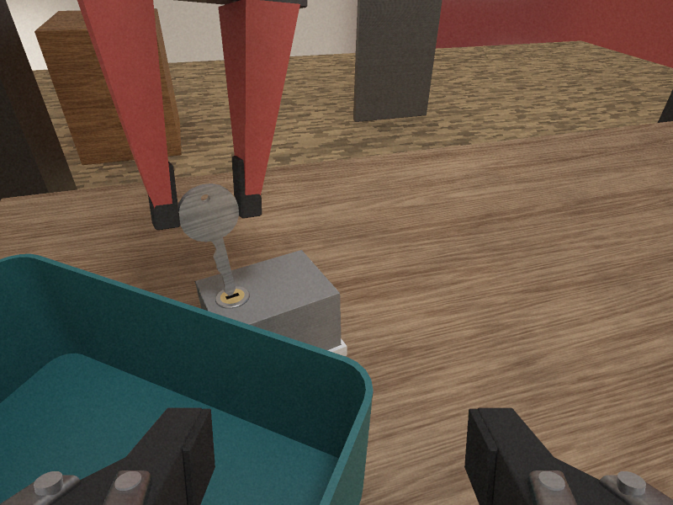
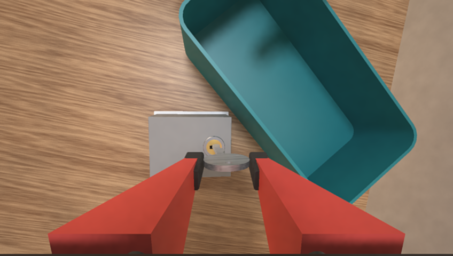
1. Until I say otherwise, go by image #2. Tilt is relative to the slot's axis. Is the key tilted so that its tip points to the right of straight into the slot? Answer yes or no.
no

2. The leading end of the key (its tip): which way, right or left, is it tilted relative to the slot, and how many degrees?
Left, 3°

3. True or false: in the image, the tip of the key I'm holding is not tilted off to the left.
False

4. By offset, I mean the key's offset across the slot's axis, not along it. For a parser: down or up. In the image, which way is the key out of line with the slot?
up

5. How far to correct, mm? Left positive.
1.3 mm

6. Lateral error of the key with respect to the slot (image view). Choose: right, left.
Right
